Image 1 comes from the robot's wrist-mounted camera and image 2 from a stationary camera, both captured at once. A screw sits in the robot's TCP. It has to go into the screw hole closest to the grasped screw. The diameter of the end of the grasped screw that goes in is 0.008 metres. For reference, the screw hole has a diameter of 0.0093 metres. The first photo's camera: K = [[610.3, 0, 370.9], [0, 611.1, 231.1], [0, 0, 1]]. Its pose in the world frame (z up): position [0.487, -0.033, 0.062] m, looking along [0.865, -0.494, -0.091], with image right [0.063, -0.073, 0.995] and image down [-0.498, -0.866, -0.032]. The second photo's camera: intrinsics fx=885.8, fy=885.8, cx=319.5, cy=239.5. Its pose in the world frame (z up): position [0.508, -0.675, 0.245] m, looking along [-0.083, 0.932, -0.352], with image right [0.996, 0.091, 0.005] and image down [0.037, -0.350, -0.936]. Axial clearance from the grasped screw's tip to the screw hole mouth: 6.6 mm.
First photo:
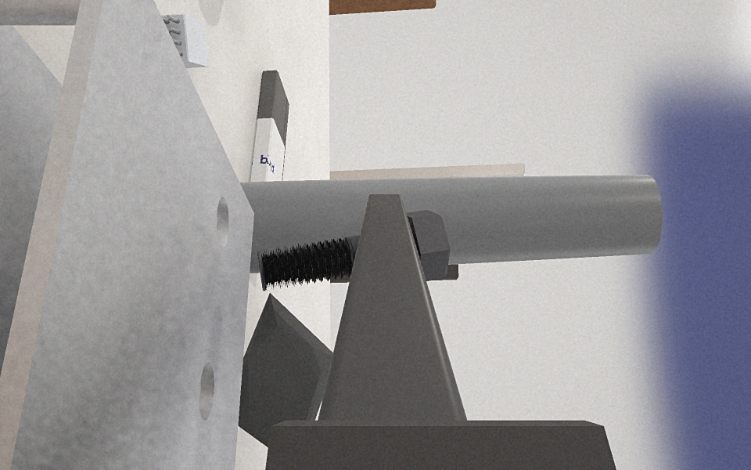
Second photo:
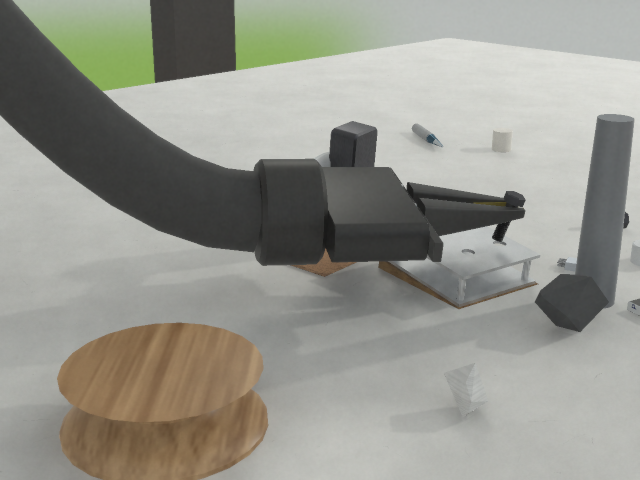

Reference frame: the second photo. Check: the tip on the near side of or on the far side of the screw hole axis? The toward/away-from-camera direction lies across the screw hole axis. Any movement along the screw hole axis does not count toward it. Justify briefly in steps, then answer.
The second photo: tip at x=496, y=239, screw hole at x=499, y=243
The first photo: tip at x=259, y=270, screw hole at x=222, y=222
Let g be the gap along the axis, d the offset away from the second photo's camera, and s the offset to the right in the second photo
s ≈ -2.3 mm
In the second photo it looks 2.5 mm out along the axis: 0.91 g + 0.41 d = 2.5
In the first photo it looks 8.9 mm across the axis (down is positive): -0.94 d - 0.35 s = 8.9
Solving: g = 6.6 mm, d = -8.6 mm
Answer: near side
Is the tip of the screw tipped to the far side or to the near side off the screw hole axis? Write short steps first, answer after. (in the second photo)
If it were straight, the screw would be seen about 66° from end-on
It's seen about 71° from end-on
Its rear end leans 71 - 66 = 5° to the far side, so its tip points to the near side
Answer: near side
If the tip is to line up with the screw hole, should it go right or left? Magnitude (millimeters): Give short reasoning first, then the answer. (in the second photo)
Tip at x=496, y=239, screw hole at x=499, y=243
Gap along the axis ≈ 6.6 mm
Pushed straight in, it lands at x=495, y=247
Its miss has a component of 3.4 px left
Scale that way ≈ 1.46 px/mm
Offset = 3.4 / 1.46 = 2.3 mm
Answer: 2.3 mm right
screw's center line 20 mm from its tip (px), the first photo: x=365, y=254
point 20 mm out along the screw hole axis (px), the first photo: x=332, y=222
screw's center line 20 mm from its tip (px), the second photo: x=508, y=213
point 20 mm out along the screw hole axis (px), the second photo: x=503, y=217
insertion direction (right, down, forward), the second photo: [-0.06, 0.90, 0.42]
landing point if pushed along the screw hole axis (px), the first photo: x=224, y=270
